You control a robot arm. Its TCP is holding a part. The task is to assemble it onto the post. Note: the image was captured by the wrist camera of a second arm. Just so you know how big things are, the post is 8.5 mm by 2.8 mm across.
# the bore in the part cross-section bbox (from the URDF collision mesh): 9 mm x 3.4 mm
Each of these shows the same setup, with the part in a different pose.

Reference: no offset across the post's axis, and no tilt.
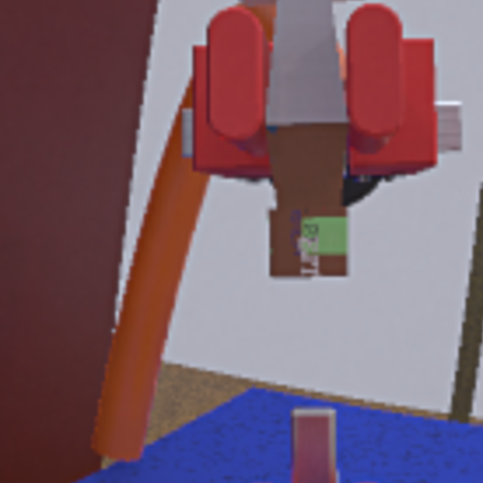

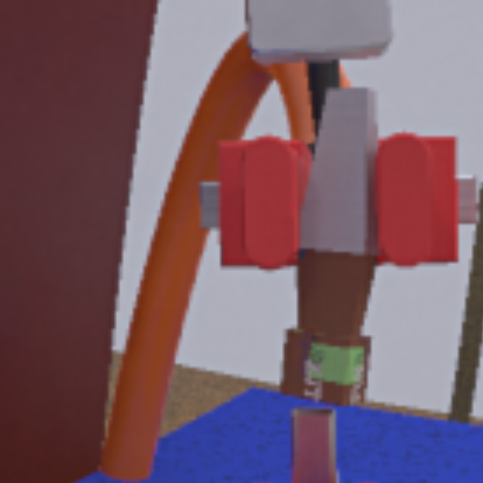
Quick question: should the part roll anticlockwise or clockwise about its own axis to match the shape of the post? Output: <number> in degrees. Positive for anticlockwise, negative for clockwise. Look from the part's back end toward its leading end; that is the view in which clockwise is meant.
29.4
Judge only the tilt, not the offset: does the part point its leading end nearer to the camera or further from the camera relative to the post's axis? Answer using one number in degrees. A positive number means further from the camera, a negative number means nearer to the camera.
-3.1
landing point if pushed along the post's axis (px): (322, 408)
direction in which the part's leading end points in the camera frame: [-0.10, 0.99, -0.10]

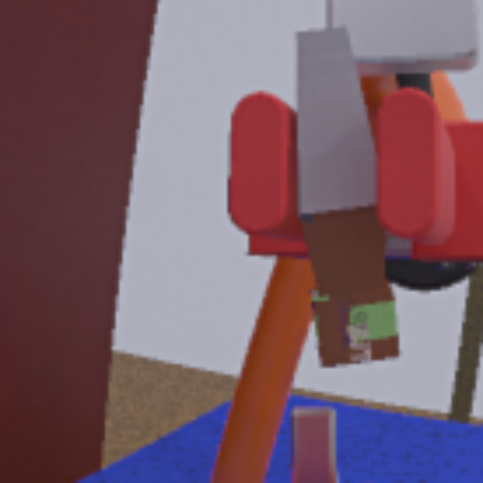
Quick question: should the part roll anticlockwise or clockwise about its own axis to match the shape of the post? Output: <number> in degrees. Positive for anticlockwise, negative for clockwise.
-4.9
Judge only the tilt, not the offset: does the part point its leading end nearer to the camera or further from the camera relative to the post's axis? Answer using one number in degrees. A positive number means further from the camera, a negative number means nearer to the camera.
9.7
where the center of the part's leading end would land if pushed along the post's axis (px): (359, 412)
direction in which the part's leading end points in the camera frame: [0.12, 0.99, 0.12]

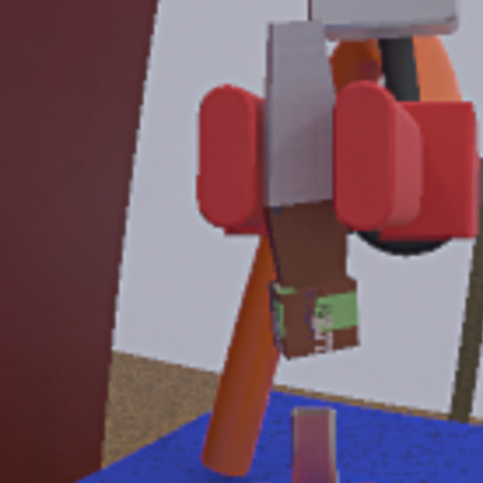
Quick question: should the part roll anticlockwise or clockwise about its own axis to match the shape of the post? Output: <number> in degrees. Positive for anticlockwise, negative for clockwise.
-20.5
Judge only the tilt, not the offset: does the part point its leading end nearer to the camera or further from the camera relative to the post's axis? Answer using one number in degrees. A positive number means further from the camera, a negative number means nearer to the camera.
12.6
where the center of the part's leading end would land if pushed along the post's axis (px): (317, 410)
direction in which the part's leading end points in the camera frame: [0.06, 0.98, 0.18]

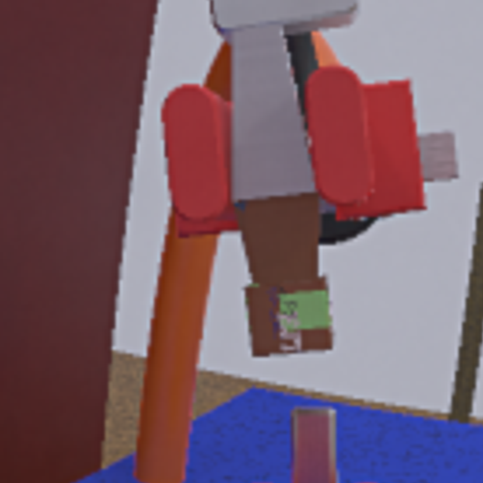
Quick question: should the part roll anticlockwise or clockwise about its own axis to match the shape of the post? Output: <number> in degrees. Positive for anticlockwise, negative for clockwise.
2.1
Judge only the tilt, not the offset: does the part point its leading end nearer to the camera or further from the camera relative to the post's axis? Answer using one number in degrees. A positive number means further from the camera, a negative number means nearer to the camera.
-0.4
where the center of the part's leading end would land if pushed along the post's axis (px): (295, 415)
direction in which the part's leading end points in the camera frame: [0.11, 0.99, -0.05]

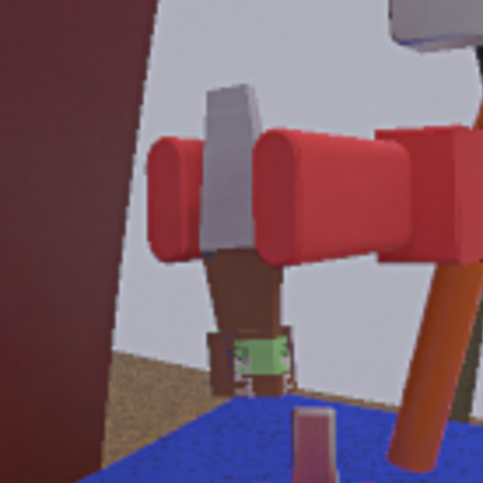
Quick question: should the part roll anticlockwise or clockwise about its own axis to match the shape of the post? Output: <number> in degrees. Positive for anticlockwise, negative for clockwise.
19.6
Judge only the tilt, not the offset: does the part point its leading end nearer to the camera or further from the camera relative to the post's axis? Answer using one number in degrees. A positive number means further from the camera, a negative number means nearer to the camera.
-5.1
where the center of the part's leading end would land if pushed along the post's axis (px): (255, 409)
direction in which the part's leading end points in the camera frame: [0.09, 0.99, -0.13]

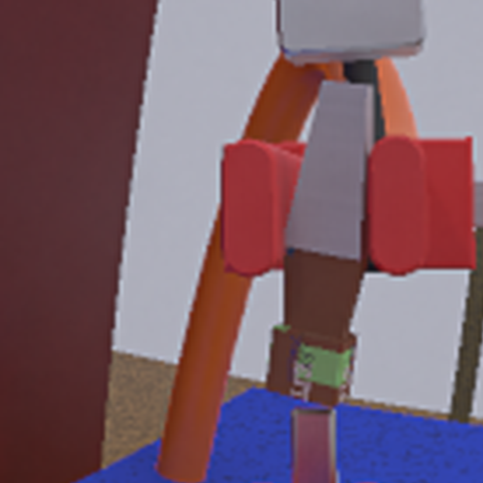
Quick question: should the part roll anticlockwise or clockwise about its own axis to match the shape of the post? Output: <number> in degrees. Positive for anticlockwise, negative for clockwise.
19.5
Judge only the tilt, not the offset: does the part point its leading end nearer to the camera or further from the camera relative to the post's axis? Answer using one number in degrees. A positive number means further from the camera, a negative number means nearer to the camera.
6.5
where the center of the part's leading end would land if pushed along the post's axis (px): (307, 406)
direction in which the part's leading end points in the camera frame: [-0.13, 0.99, 0.07]

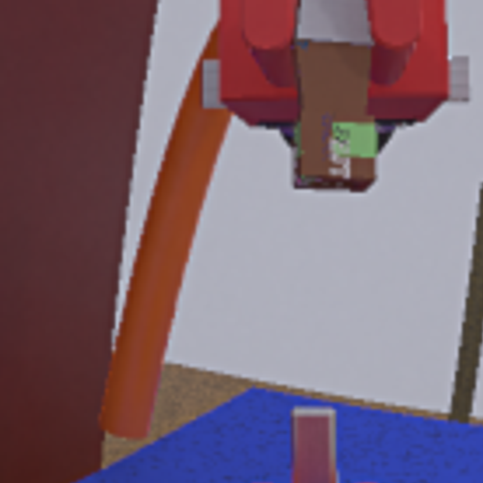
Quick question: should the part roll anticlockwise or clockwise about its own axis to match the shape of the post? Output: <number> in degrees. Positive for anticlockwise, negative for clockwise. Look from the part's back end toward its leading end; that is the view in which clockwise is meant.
-14.5
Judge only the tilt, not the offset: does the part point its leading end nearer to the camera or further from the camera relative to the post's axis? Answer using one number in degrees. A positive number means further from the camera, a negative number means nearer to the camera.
-15.2
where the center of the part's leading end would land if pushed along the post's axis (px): (338, 408)
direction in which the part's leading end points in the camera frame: [0.01, 0.95, -0.30]
